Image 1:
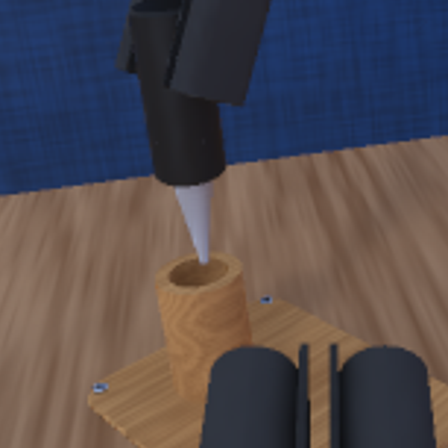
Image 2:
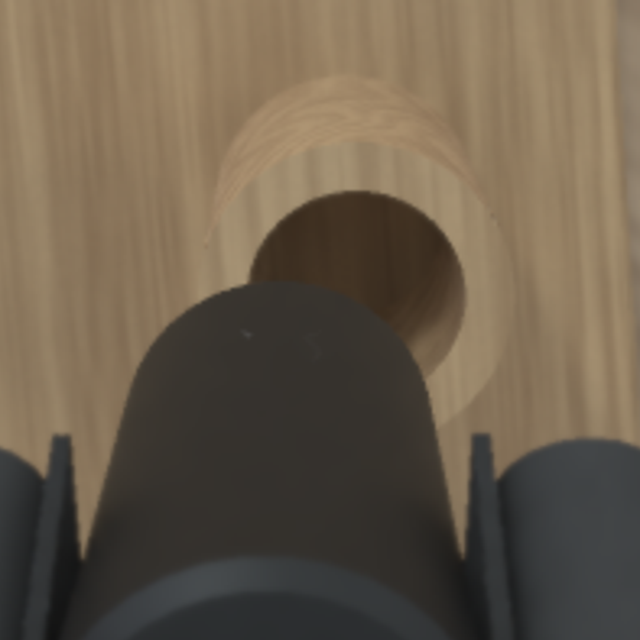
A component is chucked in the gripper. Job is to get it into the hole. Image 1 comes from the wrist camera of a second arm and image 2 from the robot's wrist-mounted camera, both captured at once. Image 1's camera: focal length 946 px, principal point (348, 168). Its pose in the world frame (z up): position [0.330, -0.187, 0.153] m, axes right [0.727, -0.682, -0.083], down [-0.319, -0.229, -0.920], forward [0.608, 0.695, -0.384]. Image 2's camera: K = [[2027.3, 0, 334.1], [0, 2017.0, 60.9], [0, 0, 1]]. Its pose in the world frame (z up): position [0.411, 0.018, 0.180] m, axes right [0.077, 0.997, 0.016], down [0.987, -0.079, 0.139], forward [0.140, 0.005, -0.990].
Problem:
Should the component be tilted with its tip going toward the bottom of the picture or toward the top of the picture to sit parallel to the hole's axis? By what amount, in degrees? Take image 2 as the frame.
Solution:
0°
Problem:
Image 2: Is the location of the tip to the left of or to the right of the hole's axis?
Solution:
left
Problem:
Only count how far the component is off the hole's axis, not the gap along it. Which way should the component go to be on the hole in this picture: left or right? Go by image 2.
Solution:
right
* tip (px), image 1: (204, 261)
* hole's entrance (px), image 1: (198, 272)
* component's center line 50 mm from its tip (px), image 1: (178, 86)
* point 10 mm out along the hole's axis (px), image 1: (193, 240)
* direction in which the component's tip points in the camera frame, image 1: [0.08, 0.92, 0.38]
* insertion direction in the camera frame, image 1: [0.08, 0.92, 0.38]
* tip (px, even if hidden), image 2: (282, 312)
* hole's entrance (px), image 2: (356, 297)
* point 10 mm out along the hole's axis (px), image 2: (359, 332)
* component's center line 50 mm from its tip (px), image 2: (273, 580)
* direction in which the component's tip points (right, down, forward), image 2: [-0.02, -0.15, 0.99]
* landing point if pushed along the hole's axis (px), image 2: (283, 293)
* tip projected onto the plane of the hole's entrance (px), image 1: (207, 279)
